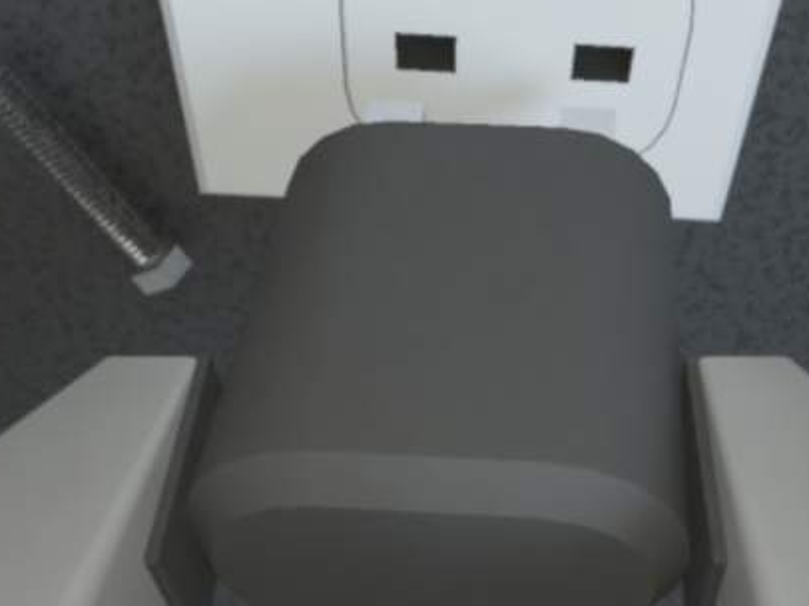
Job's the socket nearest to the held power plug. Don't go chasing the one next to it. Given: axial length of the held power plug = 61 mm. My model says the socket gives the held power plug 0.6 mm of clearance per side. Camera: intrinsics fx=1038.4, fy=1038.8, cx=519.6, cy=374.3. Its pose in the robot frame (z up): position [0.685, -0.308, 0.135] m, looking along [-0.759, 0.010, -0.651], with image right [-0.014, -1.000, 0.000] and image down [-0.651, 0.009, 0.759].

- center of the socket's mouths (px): [514, 58]
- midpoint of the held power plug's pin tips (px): [493, 116]
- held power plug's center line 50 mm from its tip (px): [447, 464]
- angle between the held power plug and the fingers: 3.5°
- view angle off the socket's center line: 32.4°
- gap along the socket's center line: 12.2 mm
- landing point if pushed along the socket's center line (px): [495, 58]
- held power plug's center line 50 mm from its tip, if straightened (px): [483, 466]
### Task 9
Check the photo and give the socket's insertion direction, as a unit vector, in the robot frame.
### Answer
[0.00, 0.00, -1.00]
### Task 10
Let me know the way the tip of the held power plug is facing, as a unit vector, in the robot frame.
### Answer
[0.00, -0.06, -1.00]
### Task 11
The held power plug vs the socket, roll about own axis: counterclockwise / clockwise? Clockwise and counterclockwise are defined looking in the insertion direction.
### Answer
counterclockwise
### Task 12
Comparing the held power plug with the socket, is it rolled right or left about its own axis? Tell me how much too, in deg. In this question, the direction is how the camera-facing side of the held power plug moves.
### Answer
left, 4.0°
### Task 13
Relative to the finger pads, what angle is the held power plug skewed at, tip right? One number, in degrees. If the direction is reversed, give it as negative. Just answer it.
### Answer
3.5
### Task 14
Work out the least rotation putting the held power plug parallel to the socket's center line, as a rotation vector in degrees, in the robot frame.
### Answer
[4, 0, 0]
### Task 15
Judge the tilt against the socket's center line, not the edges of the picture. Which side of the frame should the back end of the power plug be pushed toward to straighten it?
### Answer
Right
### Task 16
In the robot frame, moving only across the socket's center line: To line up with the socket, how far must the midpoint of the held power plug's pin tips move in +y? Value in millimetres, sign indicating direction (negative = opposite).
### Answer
-2.4
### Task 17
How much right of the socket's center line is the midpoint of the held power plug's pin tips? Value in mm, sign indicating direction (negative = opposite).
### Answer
-2.4
